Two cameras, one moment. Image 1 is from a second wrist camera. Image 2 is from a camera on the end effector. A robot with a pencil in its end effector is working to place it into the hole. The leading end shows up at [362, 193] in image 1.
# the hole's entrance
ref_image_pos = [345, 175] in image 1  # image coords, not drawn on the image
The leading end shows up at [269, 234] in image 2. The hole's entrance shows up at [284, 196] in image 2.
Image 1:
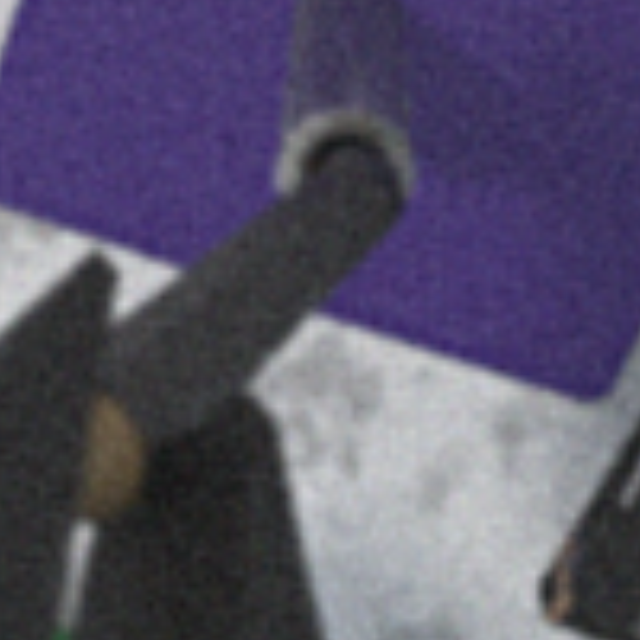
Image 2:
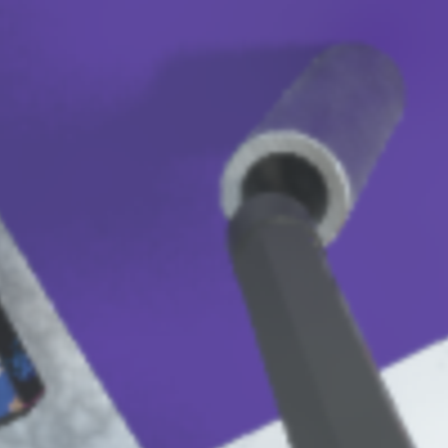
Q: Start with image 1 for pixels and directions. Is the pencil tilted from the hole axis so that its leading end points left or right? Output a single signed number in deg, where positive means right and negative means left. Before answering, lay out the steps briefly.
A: Leading end at [362, 193]
50 mm back along its center line: [249, 296]
If it were straight, that would be at [364, 422]
The difference has a component of 114.1 px left
At about 11.52 px/mm, that's 114.1 / 11.52 = 9.9 mm
Its tail end leans asin(9.9 / 50) = 11° that way, so its leading end points right
=> 11
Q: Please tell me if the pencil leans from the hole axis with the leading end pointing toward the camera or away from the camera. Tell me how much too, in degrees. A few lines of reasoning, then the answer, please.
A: Leading end at [362, 193]
50 mm back along its center line: [249, 296]
If it were straight, that would be at [364, 422]
The difference has a component of 112.6 px toward the camera
At about 10.06 px/mm, that's 112.6 / 10.06 = 11.2 mm
Its tail end leans asin(11.2 / 50) = 13° that way, so its leading end points away from the camera
=> away, 13°
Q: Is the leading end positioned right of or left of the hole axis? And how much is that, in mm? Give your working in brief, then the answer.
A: Leading end at [362, 193], hole at [345, 175]
Gap along the axis ≈ 8.2 mm
Pushed straight in, it lands at [362, 165]
Its miss has a component of 16.1 px right
Scale that way ≈ 8.63 px/mm
Offset = 16.1 / 8.63 = 1.9 mm
=> right, 1.9 mm
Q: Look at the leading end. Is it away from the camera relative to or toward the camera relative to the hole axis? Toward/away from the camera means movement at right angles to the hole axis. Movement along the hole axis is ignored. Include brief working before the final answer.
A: Image 1: leading end at [362, 193], hole at [345, 175]
Image 2: leading end at [269, 234], hole at [284, 196]
Let g be the gap along the axis, d the offset away from image 1's camera, and s the offset to the right in image 1
s ≈ 1.9 mm
In image 1 it looks 2.0 mm out along the axis: 0.39 g + 0.92 d - 0.01 s = 2.0
In image 2 it looks 1.0 mm across the axis (right is positive): -0.99 d - 0.12 s = 1.0
Solving: g = 8.1 mm, d = -1.2 mm
=> toward
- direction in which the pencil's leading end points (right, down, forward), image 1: [0.22, -0.11, 0.97]
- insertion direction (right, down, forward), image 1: [0.02, -0.34, 0.94]
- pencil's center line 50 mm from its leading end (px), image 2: [331, 393]
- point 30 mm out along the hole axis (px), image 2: [231, 275]
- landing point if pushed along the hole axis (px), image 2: [282, 214]
